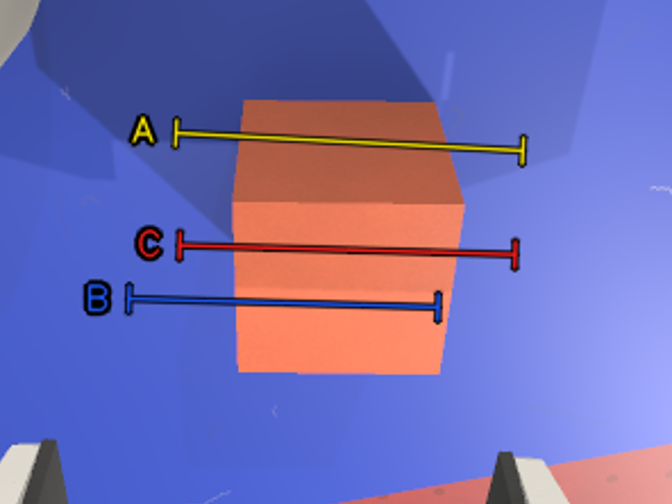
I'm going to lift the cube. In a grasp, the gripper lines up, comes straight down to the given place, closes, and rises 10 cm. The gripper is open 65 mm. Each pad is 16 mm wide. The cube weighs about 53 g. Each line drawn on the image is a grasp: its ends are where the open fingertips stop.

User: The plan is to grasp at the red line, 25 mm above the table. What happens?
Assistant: It's held firmly, and lifts cleanly.
